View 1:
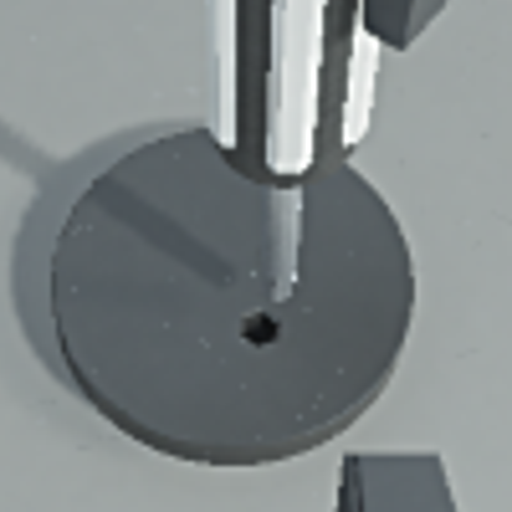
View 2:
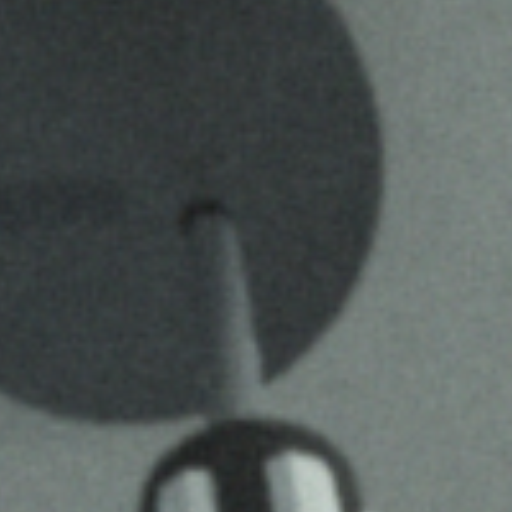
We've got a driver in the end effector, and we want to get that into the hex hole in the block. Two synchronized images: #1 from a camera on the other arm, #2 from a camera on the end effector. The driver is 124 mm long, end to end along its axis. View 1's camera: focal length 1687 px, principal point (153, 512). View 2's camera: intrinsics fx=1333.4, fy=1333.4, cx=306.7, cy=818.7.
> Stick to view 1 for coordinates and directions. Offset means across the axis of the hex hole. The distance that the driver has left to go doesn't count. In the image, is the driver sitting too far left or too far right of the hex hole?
Right

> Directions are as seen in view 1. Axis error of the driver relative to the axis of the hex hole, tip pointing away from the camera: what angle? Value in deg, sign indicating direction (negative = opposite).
1

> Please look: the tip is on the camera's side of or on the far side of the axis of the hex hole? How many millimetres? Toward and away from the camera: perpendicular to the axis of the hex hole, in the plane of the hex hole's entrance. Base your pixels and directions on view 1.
3 mm to the far side

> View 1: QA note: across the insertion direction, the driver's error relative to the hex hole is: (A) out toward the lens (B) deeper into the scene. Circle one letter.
B

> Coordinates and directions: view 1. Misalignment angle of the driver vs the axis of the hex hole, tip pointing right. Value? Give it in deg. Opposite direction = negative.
2

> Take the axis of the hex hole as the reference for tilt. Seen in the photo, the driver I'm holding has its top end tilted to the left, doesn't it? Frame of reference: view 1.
Yes

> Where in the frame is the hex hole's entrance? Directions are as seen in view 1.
(259, 327)

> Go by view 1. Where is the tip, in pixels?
(276, 288)

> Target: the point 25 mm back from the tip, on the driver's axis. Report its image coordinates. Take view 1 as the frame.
(280, 222)

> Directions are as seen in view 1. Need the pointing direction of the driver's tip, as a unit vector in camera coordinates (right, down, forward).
[0.04, 0.34, 0.94]

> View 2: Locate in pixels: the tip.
(209, 234)

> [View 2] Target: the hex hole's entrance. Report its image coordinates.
(203, 229)

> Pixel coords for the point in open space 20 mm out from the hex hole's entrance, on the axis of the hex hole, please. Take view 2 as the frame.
(216, 303)

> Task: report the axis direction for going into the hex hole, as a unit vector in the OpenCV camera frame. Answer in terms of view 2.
[-0.14, -0.76, 0.63]

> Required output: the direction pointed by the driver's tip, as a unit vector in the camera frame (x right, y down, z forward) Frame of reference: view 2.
[-0.12, -0.79, 0.61]

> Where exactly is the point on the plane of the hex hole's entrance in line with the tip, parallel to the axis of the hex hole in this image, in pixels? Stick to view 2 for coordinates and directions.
(202, 199)

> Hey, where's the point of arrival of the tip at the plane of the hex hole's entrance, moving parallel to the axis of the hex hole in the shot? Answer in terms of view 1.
(273, 312)
